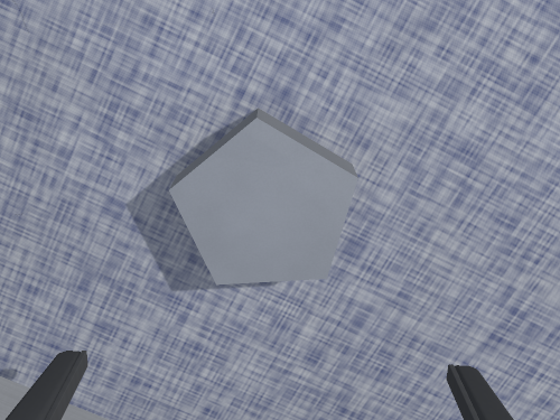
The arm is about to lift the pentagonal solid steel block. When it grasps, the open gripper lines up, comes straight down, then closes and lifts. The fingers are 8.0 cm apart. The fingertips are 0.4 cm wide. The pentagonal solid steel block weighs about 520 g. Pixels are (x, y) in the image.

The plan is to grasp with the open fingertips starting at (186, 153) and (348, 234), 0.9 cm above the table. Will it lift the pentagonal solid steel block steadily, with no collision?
Yes.
